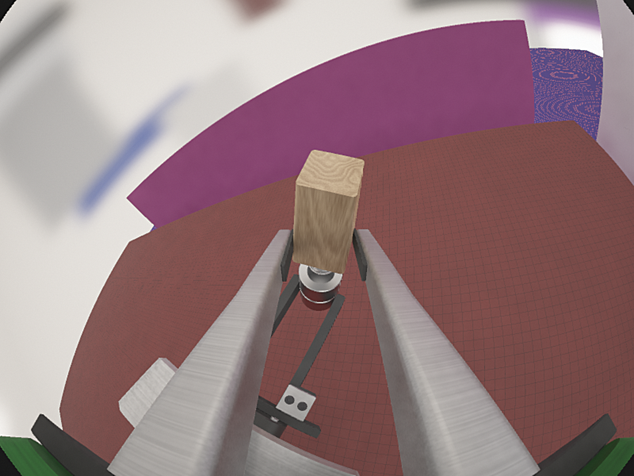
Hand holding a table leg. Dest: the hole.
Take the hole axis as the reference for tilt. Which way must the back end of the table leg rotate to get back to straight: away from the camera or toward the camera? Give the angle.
Away from the camera, 2°
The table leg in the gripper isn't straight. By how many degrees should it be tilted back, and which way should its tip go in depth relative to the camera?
2°, tip toward the camera
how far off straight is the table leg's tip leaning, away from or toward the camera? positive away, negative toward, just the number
+2°
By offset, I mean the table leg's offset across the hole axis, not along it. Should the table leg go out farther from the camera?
Yes
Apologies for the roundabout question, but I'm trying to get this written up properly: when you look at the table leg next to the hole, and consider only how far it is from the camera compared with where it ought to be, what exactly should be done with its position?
Move it farther from the camera
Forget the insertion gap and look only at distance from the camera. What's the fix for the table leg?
Move it away from the camera.
